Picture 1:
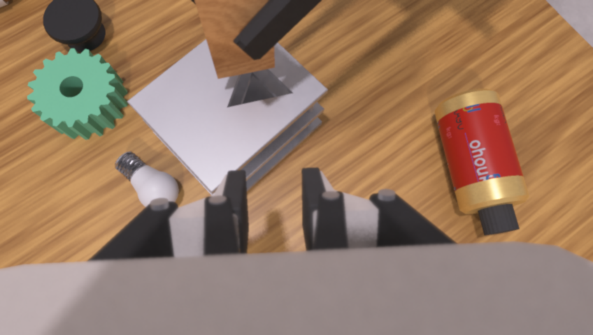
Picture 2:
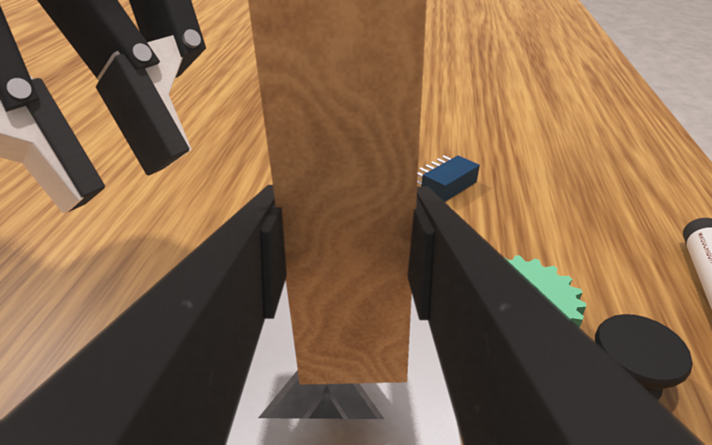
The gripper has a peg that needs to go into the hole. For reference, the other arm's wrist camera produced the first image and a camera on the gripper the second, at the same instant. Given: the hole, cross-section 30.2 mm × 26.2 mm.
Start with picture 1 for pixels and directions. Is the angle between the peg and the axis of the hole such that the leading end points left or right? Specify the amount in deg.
Left, 1°

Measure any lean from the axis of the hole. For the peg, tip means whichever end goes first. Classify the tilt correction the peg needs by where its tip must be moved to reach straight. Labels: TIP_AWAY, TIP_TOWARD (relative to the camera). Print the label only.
TIP_TOWARD

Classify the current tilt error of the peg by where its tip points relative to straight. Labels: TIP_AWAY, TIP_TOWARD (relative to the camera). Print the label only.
TIP_AWAY

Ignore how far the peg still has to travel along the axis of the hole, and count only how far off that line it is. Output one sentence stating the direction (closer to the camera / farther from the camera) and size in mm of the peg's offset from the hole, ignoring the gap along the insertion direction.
The peg is 7 mm farther from the camera.

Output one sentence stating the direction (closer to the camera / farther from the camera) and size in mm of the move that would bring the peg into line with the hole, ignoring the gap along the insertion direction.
Move it 7 mm closer to the camera.
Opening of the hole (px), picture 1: (256, 82)
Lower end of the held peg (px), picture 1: (243, 58)
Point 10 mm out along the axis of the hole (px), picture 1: (254, 72)
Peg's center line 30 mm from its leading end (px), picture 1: (236, 19)
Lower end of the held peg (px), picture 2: (353, 358)
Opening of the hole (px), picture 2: (322, 388)
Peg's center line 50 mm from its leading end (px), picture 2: (346, 178)
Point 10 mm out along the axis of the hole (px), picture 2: (322, 361)
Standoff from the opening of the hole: 12 mm
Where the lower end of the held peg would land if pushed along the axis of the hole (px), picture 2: (352, 389)
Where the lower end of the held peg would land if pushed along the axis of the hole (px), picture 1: (245, 71)
